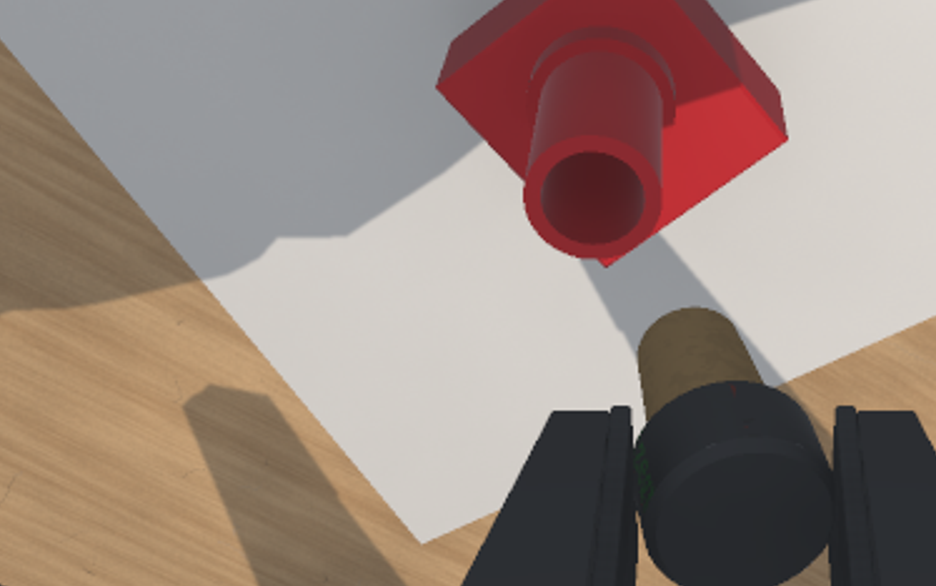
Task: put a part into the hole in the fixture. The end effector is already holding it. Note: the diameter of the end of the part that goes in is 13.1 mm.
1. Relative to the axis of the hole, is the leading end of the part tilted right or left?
Left

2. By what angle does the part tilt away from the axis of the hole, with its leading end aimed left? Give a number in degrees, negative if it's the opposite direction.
9

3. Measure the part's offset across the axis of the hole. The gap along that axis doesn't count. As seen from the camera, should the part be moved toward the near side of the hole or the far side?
far

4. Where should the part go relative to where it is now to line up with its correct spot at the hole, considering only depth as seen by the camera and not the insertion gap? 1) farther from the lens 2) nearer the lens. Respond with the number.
1

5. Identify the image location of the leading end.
(689, 352)

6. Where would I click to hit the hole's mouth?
(592, 199)

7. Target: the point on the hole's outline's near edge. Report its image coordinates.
(593, 151)

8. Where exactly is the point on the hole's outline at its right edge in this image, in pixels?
(644, 200)

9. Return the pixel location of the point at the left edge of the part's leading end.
(637, 355)

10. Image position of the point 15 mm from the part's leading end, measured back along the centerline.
(715, 432)

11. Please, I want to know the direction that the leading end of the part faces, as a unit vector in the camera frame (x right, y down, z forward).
[-0.20, -0.50, 0.84]

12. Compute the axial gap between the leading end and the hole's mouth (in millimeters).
40

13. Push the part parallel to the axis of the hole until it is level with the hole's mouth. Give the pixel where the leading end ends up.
(684, 186)

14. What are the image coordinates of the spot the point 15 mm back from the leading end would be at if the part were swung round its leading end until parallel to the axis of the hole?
(691, 435)
